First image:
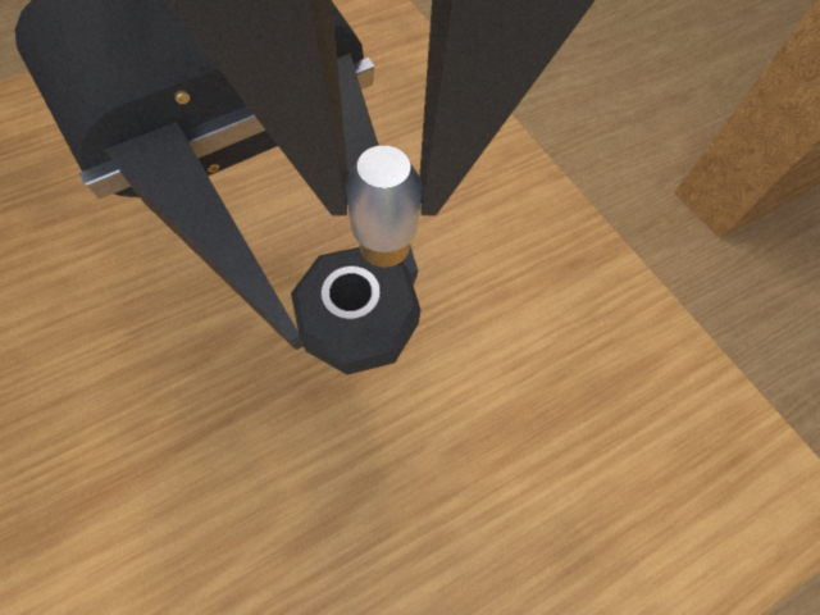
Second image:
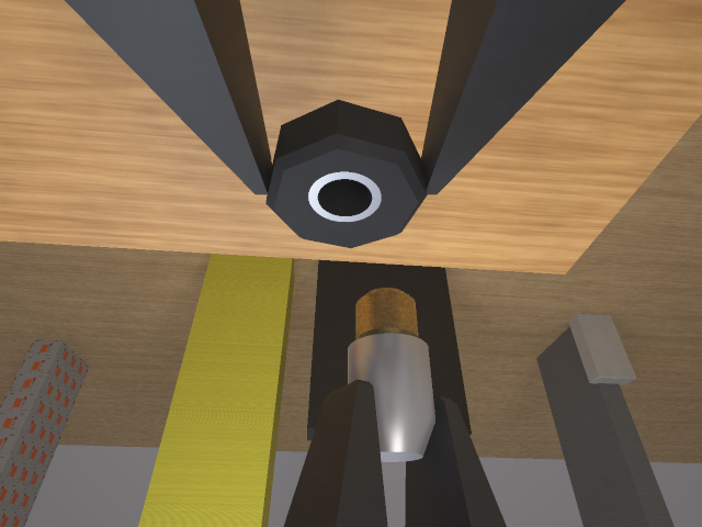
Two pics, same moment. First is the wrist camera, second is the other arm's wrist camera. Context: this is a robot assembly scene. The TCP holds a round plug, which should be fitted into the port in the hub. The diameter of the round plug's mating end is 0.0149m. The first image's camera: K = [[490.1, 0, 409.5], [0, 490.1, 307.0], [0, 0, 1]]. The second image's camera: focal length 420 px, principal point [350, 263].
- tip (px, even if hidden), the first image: [384, 249]
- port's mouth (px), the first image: [350, 291]
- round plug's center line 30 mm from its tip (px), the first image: [384, 185]
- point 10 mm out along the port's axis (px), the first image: [348, 278]
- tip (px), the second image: [385, 298]
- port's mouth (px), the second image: [344, 198]
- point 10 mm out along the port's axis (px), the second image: [344, 226]
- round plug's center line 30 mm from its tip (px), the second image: [391, 420]
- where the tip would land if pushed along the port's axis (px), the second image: [381, 213]
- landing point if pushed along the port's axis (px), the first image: [385, 290]
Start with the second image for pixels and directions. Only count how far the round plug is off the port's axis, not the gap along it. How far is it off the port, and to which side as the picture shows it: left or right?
10 mm to the right
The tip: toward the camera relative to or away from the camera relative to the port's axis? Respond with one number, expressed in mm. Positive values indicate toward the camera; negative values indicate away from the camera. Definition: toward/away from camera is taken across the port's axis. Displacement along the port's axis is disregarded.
-6
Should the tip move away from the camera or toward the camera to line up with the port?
toward
